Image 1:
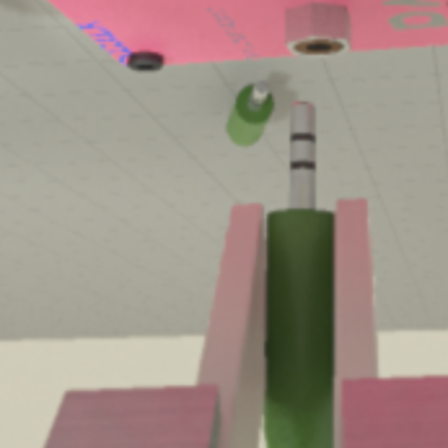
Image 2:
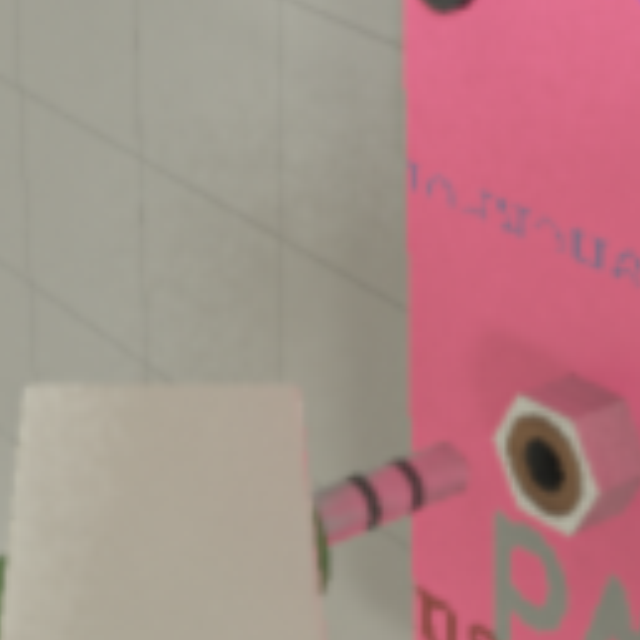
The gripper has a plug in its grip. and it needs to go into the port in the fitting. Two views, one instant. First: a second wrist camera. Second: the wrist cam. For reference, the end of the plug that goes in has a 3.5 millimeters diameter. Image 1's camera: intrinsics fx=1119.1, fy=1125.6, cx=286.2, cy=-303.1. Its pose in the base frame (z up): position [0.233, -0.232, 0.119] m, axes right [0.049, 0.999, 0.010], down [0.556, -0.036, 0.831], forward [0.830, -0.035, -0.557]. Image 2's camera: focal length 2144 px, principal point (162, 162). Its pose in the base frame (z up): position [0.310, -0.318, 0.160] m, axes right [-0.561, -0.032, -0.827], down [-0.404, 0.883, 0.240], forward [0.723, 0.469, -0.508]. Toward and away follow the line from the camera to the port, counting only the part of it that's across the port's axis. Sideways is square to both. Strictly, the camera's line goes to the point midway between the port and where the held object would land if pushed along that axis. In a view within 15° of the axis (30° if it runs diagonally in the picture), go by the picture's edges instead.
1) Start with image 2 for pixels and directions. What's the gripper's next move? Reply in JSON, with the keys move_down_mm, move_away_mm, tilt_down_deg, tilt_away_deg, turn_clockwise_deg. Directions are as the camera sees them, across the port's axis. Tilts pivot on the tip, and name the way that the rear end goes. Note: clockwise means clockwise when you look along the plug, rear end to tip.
{"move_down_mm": 2.2, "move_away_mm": 1.2, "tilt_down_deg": 1, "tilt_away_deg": 1, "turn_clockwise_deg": 0}
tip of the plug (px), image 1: (303, 103)
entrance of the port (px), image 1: (318, 47)
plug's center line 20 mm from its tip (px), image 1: (302, 266)
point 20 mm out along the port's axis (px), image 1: (322, 201)
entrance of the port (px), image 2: (544, 465)
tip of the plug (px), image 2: (456, 465)
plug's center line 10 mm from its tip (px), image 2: (334, 513)
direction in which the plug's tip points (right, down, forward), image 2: [0.82, -0.22, 0.52]
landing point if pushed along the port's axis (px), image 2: (541, 430)
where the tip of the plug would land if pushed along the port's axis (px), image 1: (302, 49)

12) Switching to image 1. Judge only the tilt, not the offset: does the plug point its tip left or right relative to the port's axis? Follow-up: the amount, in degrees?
1° right
